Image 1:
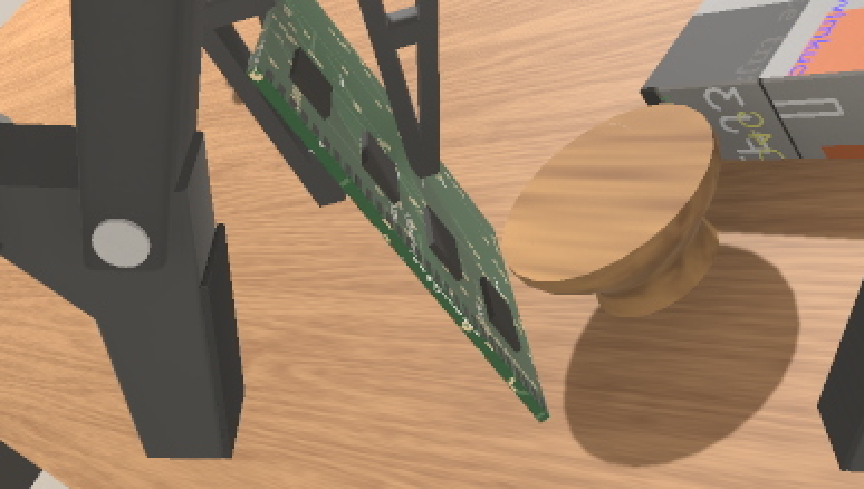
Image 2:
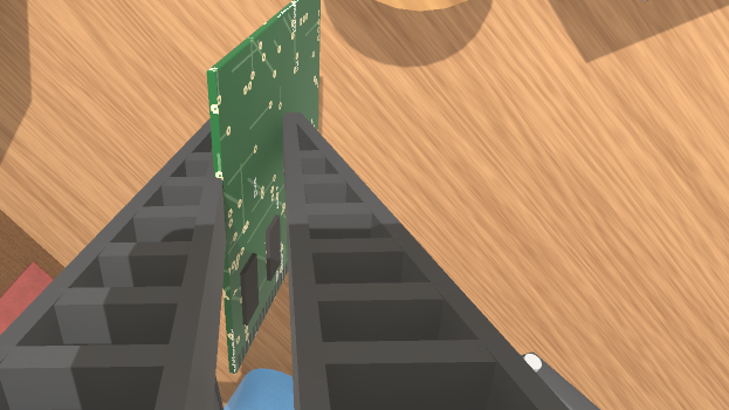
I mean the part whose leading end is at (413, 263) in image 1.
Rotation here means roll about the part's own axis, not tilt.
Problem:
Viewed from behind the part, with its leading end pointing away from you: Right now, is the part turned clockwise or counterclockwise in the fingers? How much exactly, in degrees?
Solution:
Clockwise, 21°

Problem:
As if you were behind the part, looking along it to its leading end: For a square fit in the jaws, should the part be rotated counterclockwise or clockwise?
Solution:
Counterclockwise

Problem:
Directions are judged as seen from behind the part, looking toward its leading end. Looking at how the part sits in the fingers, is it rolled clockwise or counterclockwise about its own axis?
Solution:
Clockwise

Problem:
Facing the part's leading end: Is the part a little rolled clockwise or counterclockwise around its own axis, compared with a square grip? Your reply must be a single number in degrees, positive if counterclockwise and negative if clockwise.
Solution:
21
